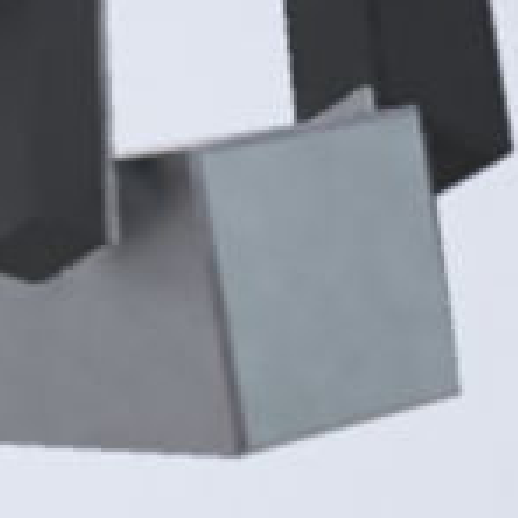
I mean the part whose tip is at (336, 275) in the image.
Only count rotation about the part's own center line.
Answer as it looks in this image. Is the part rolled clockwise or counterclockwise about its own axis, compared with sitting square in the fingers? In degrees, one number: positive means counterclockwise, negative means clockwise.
25

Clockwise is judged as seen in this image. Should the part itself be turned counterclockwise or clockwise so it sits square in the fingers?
Clockwise

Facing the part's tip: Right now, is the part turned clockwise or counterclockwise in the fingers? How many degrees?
25° counterclockwise
